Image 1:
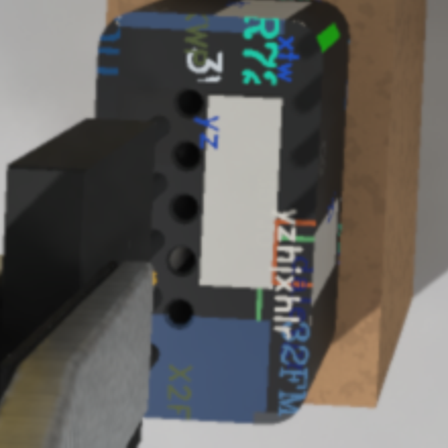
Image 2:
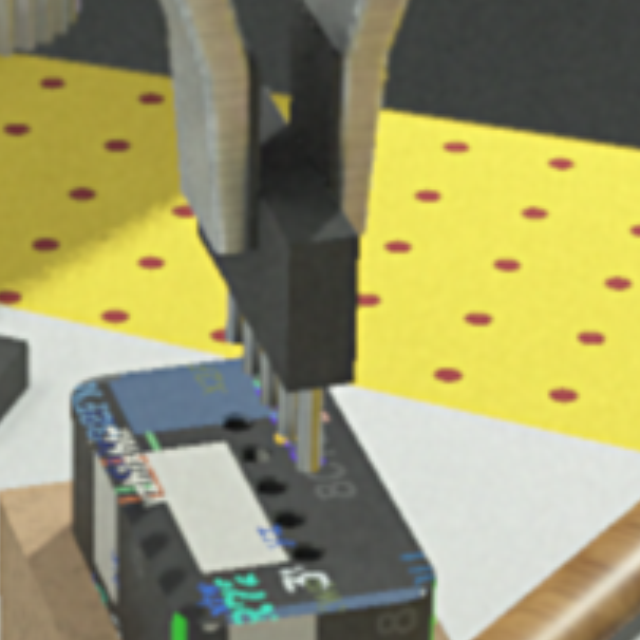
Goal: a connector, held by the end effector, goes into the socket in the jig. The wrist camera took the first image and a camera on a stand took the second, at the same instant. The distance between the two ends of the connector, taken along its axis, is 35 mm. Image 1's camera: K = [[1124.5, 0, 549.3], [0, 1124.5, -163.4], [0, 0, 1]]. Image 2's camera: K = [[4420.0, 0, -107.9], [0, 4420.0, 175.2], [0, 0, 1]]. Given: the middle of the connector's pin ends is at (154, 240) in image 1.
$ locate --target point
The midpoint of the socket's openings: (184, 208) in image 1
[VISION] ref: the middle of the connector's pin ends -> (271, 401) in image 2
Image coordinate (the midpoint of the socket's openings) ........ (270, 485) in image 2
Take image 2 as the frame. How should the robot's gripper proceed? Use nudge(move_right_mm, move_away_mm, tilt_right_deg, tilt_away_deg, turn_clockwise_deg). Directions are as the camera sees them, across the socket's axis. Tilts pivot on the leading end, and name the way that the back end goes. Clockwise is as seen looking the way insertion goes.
nudge(0.1, -0.3, 0, 0, 0)
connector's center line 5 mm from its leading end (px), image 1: (140, 253)
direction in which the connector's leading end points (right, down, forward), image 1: [0.01, 0.00, 1.00]
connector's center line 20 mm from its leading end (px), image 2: (274, 265)
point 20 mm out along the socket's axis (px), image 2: (273, 352)
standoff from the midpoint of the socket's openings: 12.6 mm
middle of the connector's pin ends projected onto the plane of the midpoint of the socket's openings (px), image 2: (270, 484)
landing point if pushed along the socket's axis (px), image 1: (184, 210)
